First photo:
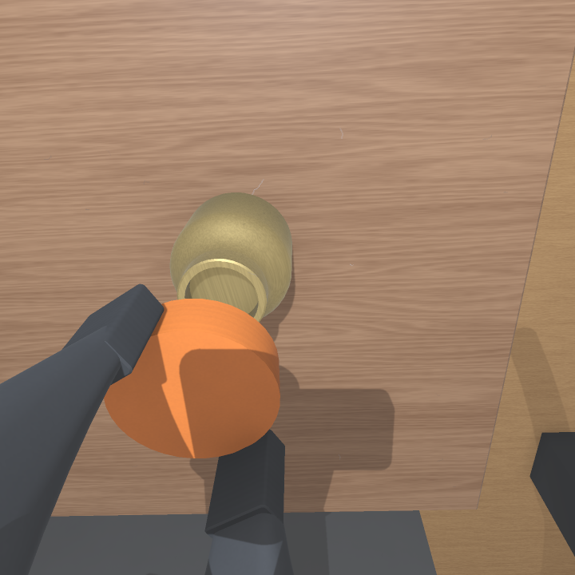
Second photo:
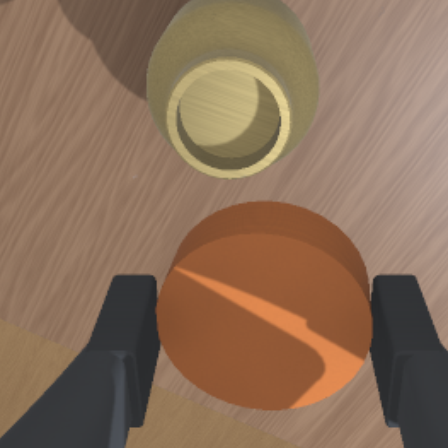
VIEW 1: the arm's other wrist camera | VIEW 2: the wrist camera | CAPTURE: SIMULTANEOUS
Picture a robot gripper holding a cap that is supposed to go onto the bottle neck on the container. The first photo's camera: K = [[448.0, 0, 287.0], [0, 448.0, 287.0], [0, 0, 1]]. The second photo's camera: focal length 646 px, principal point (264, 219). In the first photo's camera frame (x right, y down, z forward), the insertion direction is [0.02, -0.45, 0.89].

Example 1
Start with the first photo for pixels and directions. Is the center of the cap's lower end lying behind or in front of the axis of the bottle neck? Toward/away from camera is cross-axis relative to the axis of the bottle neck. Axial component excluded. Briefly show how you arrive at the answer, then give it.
The first photo: leading end at (200, 364), bottle neck at (221, 300)
The second photo: leading end at (268, 289), bottle neck at (228, 121)
Let g be the gap along the axis, d the offset away from the first photo's camera, and s the offset to the right in the first photo
s ≈ -0.6 mm
In the first photo it looks 21.9 mm out along the axis: 0.5 g + 0.87 d = 21.9
In the second photo it looks 40.9 mm out along the axis: 0.33 g - 0.63 d + 0.7 s = 40.9
Solving: g = 82.6 mm, d = -22.3 mm
Final answer: in front
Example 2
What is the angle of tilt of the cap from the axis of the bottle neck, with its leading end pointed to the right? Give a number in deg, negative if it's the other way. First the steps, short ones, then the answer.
Leading end at (200, 364)
10 mm back along its center line: (196, 385)
If it were straight, that would be at (194, 384)
The difference has a component of 2.5 px to the right
At about 3.28 px/mm, that's 2.5 / 3.28 = 0.8 mm
Its back end leans asin(0.8 / 10) = 5° that way, so its leading end points to the left
Final answer: -5
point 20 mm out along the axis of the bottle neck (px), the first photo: (215, 321)
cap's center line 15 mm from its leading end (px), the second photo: (263, 325)
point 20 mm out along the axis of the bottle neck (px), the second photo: (225, 141)
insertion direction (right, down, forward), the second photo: [0.00, -0.47, 0.88]
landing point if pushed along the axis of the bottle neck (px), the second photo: (267, 165)
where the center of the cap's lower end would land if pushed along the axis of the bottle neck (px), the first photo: (232, 263)
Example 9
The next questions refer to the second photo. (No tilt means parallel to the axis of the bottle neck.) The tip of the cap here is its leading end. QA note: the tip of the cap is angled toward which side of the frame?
Right
